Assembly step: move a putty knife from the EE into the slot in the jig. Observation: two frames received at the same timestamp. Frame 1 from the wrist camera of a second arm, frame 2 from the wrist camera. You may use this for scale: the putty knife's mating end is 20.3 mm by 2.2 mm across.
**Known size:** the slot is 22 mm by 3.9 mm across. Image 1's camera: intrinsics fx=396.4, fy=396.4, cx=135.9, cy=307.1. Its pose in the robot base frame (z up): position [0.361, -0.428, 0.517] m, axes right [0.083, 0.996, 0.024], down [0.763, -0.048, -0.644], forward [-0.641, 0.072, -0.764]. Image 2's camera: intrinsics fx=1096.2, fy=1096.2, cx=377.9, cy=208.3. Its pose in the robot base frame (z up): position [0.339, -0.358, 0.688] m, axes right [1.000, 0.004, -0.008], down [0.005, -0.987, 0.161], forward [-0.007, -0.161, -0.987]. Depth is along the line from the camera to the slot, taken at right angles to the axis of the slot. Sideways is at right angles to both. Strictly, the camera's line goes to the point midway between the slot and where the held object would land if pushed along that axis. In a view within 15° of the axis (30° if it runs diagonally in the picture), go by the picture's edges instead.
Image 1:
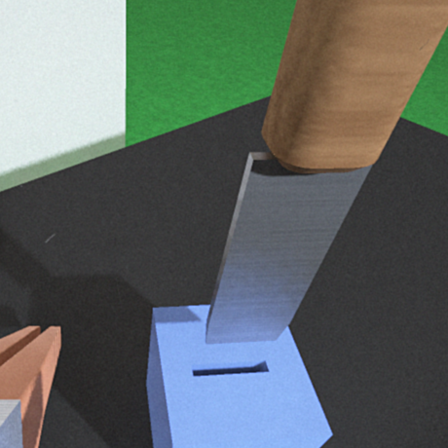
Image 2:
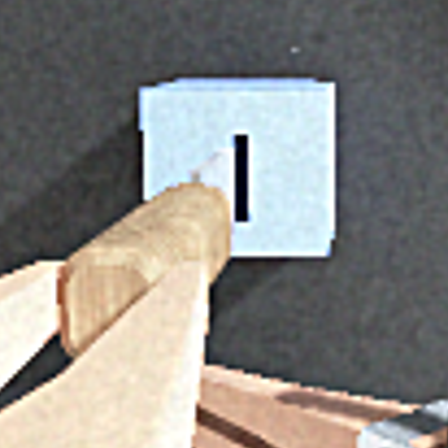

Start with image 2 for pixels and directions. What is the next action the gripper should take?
It's lined up and straight, so push it straight in.
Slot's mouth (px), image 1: (230, 368)
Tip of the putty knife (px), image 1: (240, 340)
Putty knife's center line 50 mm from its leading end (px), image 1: (309, 163)
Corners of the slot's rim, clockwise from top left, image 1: (190, 364), (265, 360), (269, 371), (193, 376)
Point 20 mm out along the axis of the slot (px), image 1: (246, 325)
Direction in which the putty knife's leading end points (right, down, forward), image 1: [-0.02, 0.64, 0.76]
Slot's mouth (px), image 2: (240, 178)
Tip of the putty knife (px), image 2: (233, 186)
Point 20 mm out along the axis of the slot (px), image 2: (229, 190)
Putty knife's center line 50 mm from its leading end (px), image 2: (196, 224)
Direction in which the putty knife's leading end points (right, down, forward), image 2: [0.01, -0.16, 0.99]
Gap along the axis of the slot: 14 mm
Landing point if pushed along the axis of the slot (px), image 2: (240, 178)
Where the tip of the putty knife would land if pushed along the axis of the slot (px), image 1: (230, 368)
